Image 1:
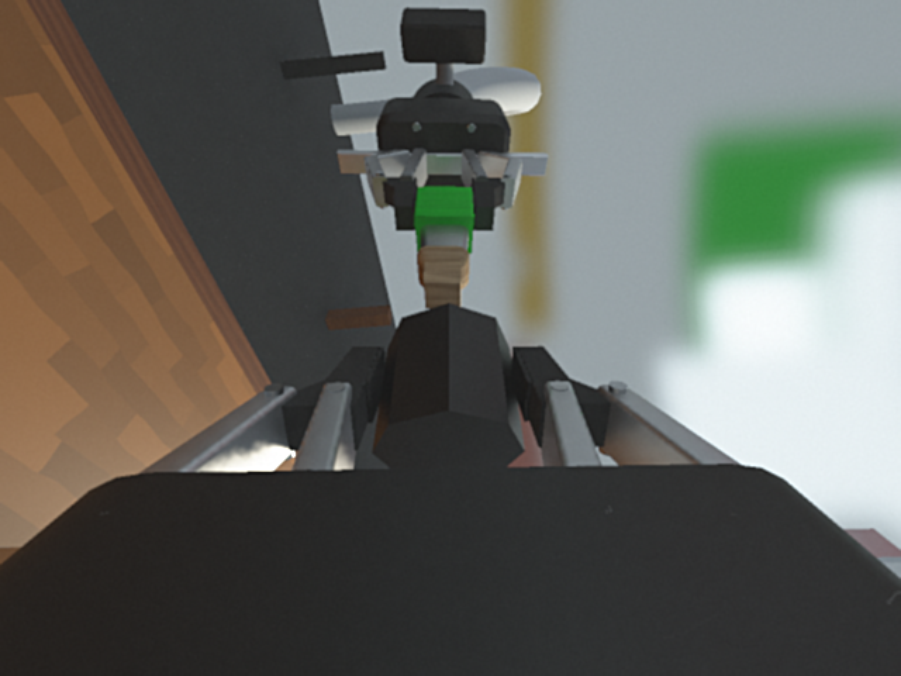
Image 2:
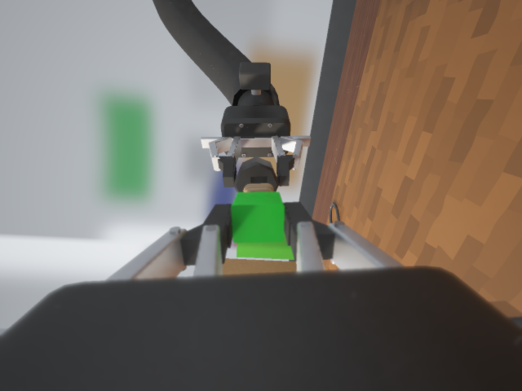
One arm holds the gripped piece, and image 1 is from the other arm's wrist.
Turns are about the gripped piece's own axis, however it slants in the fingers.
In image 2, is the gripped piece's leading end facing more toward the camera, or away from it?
Away
